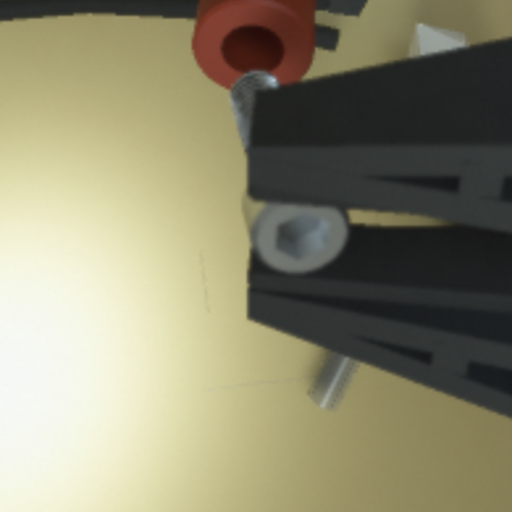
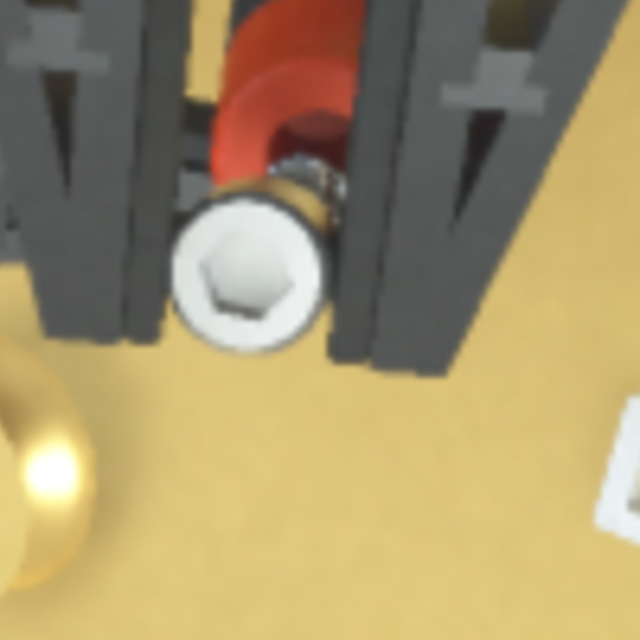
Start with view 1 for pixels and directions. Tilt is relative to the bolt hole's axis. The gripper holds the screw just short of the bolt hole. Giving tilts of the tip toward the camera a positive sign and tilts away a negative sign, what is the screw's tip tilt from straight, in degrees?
-9°
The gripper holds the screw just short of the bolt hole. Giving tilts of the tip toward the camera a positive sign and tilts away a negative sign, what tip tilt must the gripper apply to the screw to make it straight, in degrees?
+9°
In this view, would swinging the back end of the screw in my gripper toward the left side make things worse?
No
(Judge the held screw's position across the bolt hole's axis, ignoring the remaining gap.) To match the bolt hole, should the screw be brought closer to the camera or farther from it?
Farther
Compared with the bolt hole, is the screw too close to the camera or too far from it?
Too close
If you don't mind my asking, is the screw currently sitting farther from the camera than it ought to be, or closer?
closer
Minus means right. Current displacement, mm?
-1 mm
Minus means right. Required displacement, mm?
1 mm
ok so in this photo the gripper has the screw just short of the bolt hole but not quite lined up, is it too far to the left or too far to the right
too far to the right
